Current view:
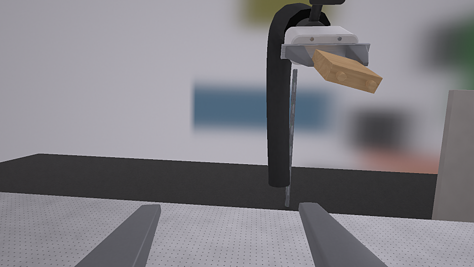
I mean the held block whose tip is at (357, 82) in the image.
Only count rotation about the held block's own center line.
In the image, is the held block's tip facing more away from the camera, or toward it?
Toward
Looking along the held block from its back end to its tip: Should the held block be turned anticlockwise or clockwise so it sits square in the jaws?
Clockwise
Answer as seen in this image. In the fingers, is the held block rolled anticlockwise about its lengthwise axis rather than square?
No
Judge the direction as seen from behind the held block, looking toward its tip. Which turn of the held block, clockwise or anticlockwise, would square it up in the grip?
Clockwise
